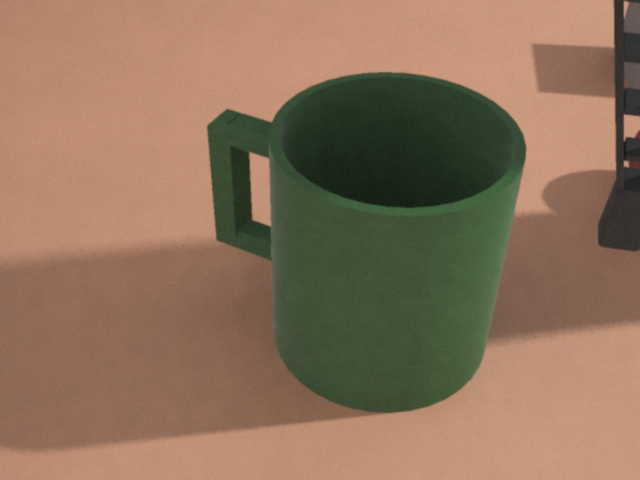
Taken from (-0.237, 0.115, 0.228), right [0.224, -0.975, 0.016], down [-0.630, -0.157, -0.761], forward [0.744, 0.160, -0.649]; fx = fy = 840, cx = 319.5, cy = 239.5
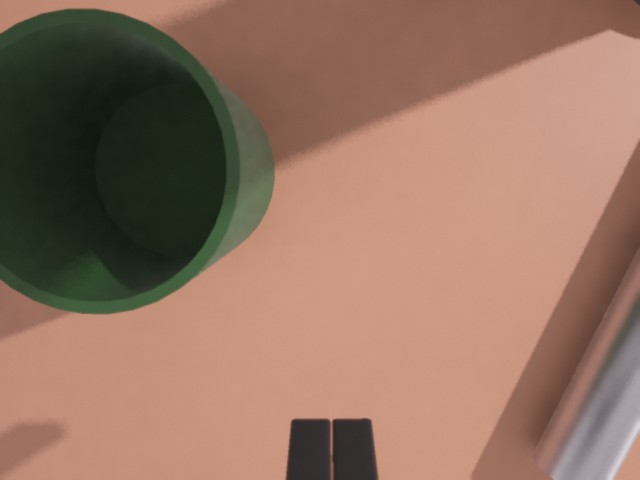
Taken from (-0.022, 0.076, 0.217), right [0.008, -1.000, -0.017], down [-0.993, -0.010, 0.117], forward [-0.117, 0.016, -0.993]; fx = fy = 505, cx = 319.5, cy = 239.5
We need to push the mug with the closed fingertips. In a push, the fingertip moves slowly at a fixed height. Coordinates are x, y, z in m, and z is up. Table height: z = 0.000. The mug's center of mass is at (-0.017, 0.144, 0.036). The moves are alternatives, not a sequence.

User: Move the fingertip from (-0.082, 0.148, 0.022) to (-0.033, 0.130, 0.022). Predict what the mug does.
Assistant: It slides, and turns counterclockwise by about 15° (seen from above).

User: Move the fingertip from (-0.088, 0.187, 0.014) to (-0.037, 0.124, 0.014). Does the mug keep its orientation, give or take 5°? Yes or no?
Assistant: No
